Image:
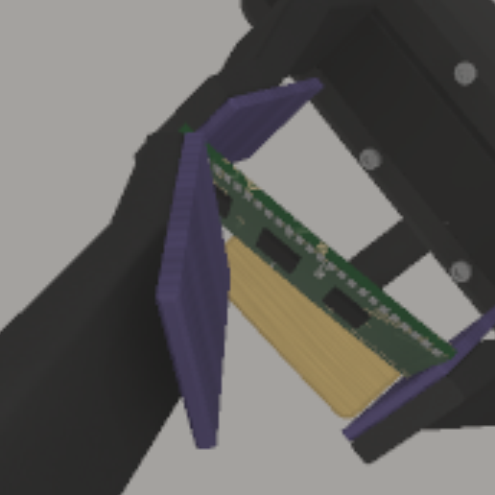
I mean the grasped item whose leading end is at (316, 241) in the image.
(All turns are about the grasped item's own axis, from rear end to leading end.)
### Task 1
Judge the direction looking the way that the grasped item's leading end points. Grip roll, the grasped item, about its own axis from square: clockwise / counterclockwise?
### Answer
clockwise
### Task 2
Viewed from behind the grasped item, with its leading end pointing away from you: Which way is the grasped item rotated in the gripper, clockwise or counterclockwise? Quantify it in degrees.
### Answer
13 degrees clockwise
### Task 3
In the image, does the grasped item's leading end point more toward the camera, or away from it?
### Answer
toward
